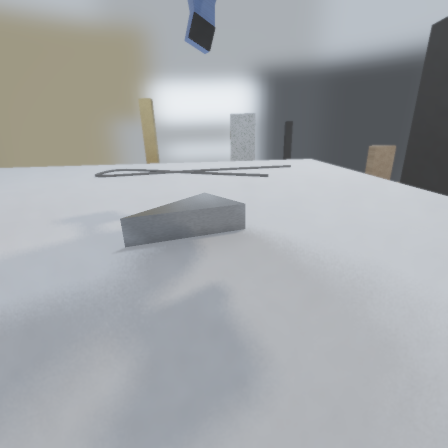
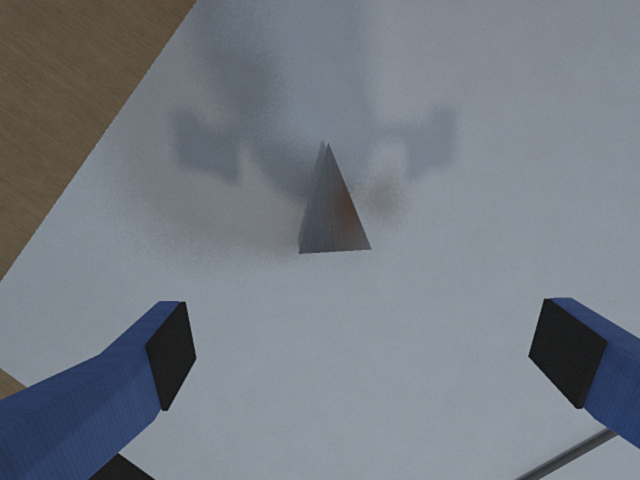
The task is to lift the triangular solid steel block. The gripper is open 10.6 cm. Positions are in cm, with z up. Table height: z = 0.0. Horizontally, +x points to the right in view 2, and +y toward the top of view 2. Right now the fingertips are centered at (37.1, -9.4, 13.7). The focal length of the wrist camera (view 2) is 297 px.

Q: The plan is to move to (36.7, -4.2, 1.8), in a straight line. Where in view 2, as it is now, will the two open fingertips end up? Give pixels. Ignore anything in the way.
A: (260, 207) and (409, 205)

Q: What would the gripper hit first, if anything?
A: Nothing

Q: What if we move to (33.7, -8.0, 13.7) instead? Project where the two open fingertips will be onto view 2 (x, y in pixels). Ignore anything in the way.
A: (83, 286) and (423, 283)

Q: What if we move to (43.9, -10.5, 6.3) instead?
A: (371, 310) and (563, 309)
